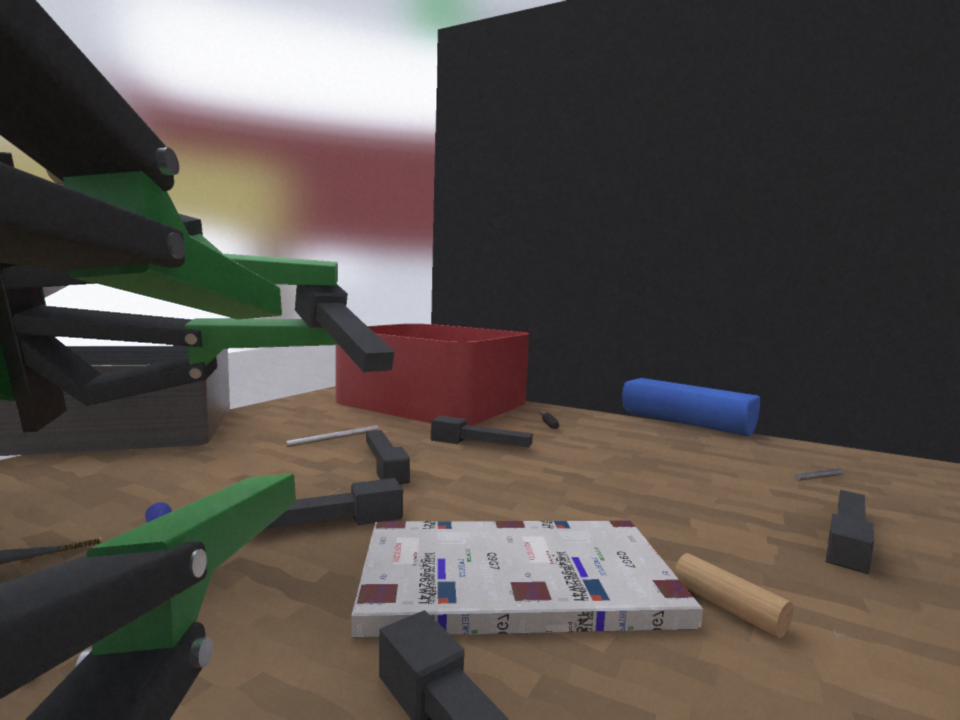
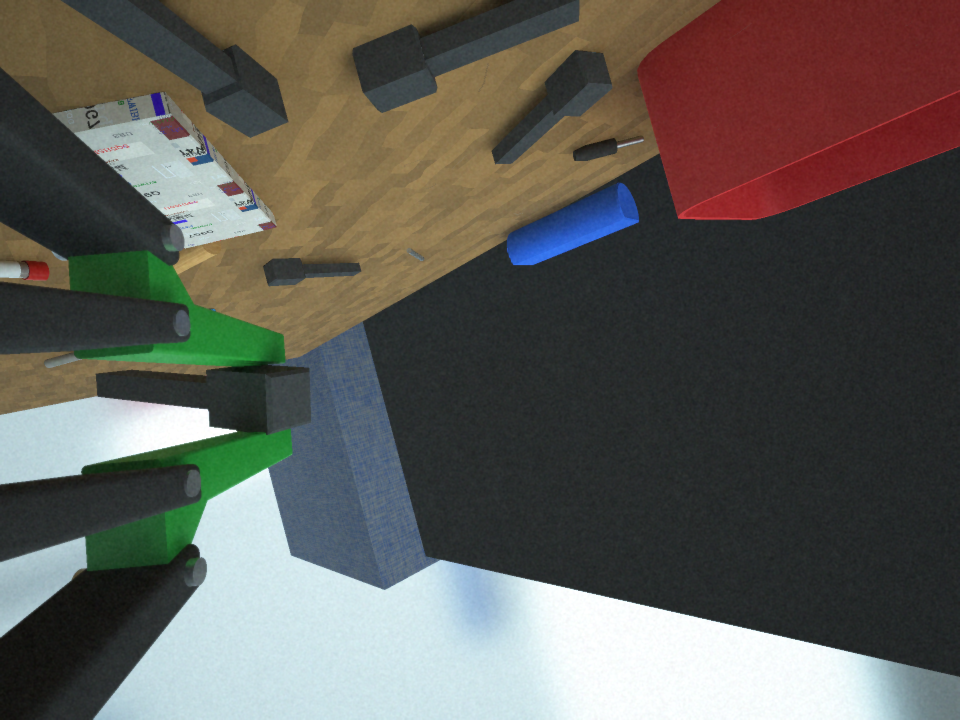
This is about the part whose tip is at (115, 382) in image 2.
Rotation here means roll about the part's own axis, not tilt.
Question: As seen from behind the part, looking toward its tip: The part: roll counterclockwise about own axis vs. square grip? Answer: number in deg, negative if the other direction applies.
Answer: 5
